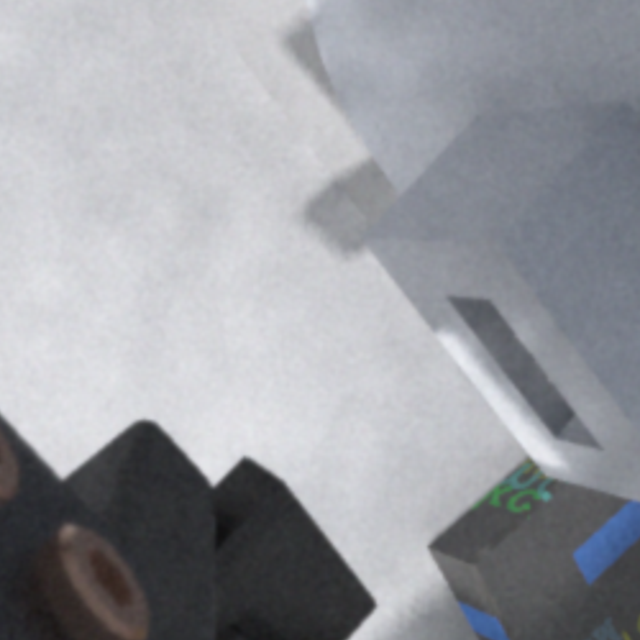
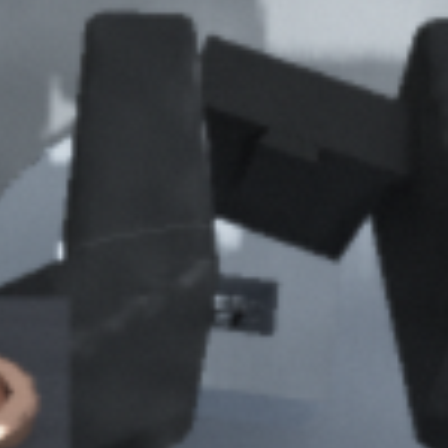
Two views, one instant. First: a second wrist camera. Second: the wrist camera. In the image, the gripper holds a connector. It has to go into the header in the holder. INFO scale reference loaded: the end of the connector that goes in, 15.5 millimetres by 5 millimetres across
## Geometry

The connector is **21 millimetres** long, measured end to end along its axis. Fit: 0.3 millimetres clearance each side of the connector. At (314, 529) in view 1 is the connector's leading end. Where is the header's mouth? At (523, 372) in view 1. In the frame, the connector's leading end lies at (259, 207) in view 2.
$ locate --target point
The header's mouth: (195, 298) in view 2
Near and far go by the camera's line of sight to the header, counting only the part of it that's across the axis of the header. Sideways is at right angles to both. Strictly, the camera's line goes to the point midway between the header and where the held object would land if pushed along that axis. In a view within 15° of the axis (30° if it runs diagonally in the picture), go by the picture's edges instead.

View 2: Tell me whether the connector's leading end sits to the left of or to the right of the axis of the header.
Right
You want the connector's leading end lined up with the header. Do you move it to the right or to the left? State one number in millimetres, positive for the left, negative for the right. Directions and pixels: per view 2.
1
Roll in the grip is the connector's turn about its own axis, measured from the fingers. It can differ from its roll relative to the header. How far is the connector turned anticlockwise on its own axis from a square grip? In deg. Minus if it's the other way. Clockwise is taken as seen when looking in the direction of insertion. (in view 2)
-20
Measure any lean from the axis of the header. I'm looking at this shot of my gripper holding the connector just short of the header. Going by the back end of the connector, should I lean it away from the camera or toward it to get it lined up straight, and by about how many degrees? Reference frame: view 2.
Toward the camera, 3°
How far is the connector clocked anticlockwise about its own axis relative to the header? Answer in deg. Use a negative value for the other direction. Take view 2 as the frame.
-14
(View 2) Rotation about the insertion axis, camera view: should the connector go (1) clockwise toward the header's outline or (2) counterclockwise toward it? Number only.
2
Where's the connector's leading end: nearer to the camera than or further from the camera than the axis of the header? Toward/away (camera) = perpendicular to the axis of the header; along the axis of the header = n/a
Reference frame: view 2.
Further
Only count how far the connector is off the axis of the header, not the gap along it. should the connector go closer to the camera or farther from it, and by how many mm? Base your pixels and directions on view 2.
closer to the camera, 4 mm
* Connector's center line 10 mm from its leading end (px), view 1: (221, 629)
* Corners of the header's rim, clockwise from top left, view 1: (444, 295), (489, 299), (604, 450), (555, 439)
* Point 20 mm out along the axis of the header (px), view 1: (360, 565)
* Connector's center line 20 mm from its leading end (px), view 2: (305, 107)
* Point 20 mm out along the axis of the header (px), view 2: (223, 240)
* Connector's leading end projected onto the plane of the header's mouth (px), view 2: (226, 269)
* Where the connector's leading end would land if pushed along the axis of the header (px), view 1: (477, 342)
